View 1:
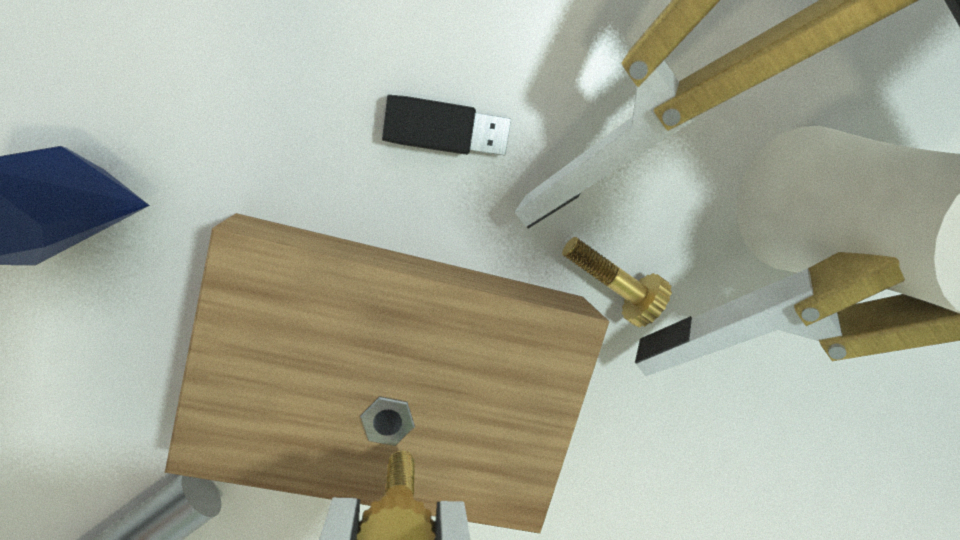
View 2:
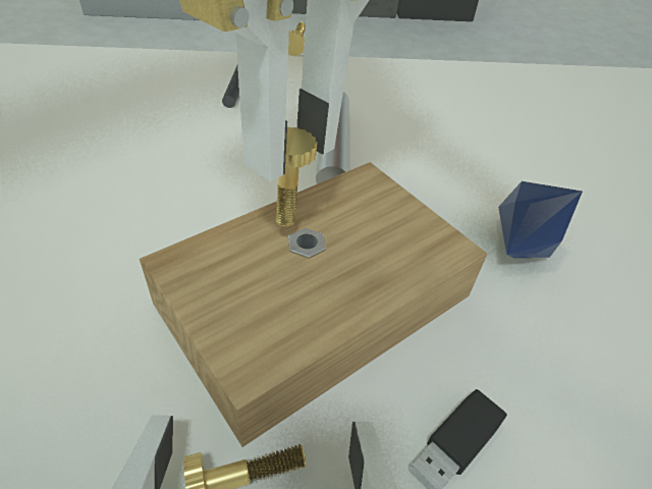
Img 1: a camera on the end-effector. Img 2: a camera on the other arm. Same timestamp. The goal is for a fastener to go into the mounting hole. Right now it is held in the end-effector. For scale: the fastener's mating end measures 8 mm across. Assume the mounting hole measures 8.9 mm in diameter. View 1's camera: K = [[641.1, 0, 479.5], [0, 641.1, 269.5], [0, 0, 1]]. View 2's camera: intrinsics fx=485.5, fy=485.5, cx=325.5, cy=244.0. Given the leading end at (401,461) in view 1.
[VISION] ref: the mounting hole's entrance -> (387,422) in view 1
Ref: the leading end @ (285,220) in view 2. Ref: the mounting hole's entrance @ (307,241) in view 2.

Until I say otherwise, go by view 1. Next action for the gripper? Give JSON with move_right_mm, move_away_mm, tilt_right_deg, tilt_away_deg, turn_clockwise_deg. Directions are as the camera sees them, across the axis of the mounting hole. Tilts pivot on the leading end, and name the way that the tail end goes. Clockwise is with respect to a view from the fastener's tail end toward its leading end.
{"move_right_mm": -4.0, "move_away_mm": -8.4, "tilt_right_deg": 3, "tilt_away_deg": 0, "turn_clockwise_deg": 0}
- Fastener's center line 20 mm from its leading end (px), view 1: (398,500)
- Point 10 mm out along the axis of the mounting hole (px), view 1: (387,438)
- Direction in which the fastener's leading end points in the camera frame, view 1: [-0.08, -0.23, 0.97]
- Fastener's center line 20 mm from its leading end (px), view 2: (287,180)
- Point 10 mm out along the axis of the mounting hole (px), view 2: (307,223)
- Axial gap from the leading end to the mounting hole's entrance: 9.2 mm
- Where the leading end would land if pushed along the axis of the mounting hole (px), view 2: (285,236)
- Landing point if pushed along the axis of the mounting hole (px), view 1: (400,446)
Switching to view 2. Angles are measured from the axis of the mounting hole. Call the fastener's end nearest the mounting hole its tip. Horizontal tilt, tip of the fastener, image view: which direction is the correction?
Right
